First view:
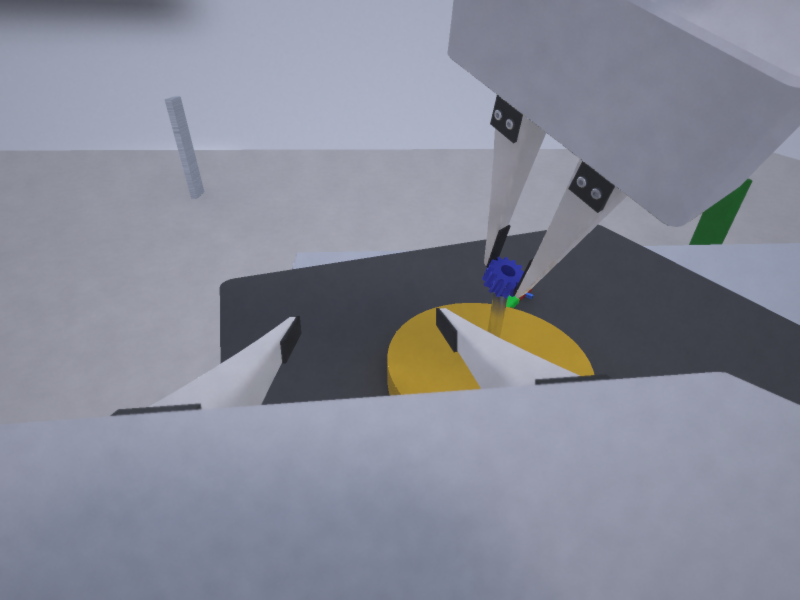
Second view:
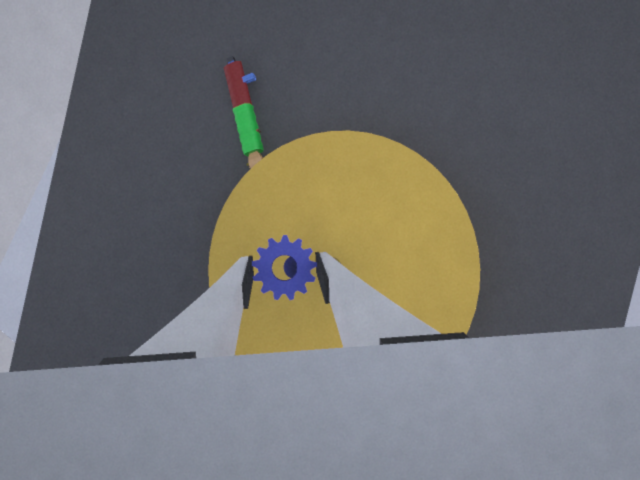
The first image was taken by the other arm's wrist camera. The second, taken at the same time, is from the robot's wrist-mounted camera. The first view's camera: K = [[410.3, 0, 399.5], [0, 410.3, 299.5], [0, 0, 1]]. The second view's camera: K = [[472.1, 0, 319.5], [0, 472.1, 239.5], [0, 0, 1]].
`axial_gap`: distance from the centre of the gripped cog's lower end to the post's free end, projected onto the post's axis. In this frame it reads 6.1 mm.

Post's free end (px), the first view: (501, 292)
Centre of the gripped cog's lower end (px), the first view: (499, 283)
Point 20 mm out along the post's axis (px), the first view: (505, 267)
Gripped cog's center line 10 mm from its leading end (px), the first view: (506, 274)
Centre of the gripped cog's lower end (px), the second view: (284, 267)
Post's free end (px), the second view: (294, 267)
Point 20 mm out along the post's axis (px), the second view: (276, 267)
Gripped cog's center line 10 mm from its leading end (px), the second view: (284, 267)
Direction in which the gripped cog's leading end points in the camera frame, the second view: [-0.07, 0.05, 1.00]
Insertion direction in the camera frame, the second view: [0.31, 0.05, 0.95]
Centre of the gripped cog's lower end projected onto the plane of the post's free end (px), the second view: (289, 267)
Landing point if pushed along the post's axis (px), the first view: (498, 291)
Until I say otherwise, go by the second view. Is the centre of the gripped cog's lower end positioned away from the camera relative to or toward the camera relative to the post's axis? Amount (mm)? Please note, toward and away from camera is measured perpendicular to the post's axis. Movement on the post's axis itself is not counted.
2.1 mm away
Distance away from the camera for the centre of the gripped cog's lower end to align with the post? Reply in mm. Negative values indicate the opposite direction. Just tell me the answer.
-2.1
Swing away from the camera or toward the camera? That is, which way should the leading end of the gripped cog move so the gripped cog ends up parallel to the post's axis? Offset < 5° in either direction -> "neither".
Toward
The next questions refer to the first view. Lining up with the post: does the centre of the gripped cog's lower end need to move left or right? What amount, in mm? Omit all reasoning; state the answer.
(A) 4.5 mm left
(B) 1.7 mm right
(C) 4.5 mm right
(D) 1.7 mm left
B
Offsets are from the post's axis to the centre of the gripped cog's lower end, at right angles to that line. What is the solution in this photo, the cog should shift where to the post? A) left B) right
B
